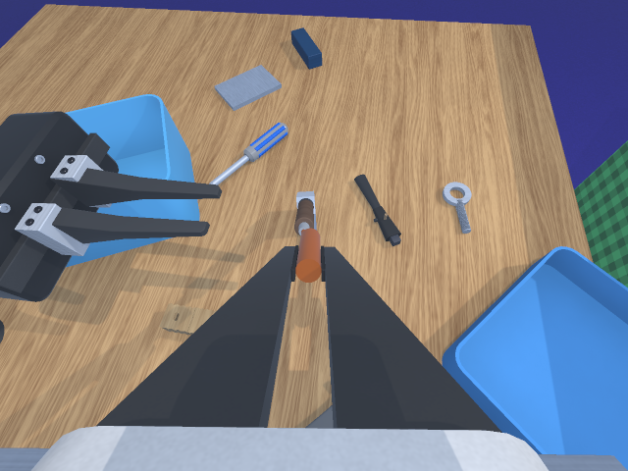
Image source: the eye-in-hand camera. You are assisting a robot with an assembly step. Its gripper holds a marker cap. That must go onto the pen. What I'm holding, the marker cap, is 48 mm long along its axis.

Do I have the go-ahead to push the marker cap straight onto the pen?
No. Shift the marker cap 4.1 mm to the left and 0.5 mm further from the camera. Then slide it straight on.
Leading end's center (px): [310, 237]
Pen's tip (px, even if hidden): [303, 235]
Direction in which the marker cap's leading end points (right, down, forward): [0.01, -0.29, 0.96]
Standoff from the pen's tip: 5.0 mm
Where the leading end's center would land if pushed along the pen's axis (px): [310, 234]
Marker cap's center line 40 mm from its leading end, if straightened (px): [310, 263]
